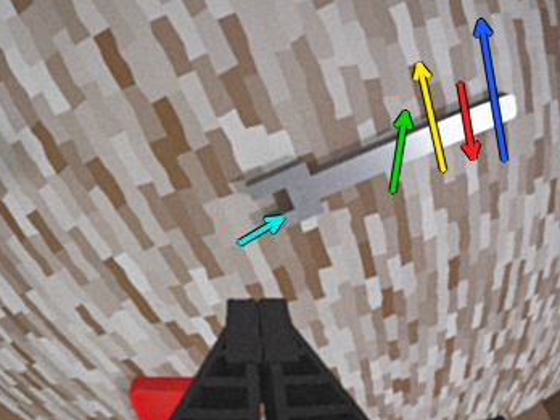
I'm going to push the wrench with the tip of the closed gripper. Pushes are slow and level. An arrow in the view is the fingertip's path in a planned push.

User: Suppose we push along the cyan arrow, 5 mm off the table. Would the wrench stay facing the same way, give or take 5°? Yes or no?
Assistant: Yes
